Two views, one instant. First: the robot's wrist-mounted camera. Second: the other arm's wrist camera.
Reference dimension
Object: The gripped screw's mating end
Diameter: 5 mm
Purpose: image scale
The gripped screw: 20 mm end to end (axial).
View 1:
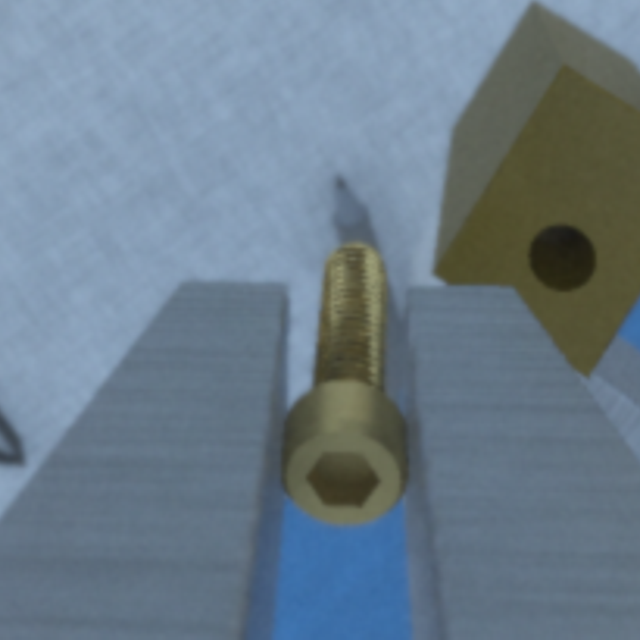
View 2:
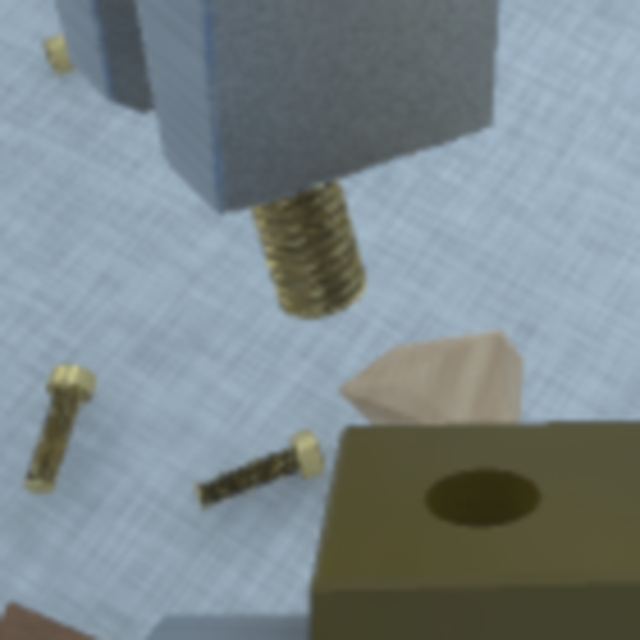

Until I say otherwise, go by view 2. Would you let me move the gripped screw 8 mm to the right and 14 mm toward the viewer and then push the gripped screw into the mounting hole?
No. Tilt the gripped screw's tail end 11.1 degrees to the right and 11.5 degrees away from the viewer, pivoting on its tip. Then make that move, and guide it straight in.
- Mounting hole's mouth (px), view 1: (562, 258)
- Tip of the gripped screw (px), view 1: (355, 269)
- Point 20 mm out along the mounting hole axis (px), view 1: (586, 372)
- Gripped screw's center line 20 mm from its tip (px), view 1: (343, 476)
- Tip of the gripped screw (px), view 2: (324, 294)
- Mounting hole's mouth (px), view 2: (482, 497)
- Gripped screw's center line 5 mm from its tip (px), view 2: (301, 215)
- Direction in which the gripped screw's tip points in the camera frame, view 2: [0.17, 0.90, 0.41]
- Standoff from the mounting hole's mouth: 5 mm
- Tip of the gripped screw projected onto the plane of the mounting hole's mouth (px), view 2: (327, 375)
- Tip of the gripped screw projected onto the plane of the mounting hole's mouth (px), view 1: (362, 249)

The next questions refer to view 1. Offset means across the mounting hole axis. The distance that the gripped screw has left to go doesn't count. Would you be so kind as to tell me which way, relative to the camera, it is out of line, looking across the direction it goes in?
Away from the camera

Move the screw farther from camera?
No
